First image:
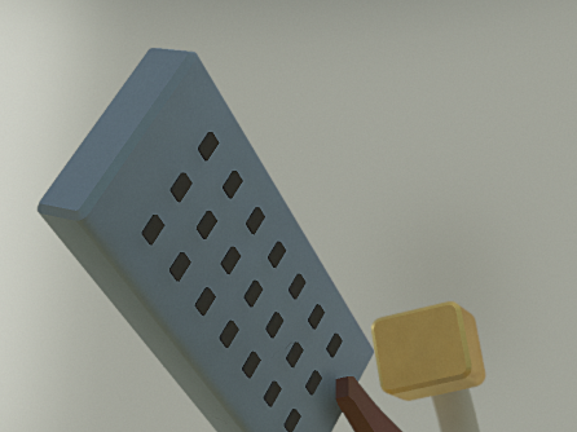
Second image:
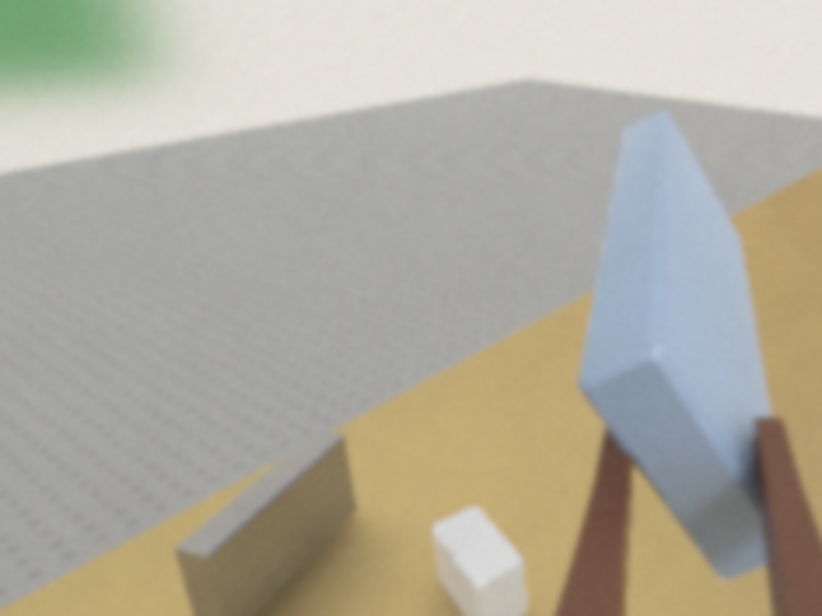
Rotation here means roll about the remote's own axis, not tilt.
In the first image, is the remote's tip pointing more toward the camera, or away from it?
Toward

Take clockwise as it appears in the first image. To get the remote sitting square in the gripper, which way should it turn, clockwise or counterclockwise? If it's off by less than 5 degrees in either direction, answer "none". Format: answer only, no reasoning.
Counterclockwise

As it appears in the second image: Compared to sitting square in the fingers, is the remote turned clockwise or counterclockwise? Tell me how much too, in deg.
29 degrees counterclockwise

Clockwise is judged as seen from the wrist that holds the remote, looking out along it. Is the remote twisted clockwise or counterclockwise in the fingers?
Counterclockwise
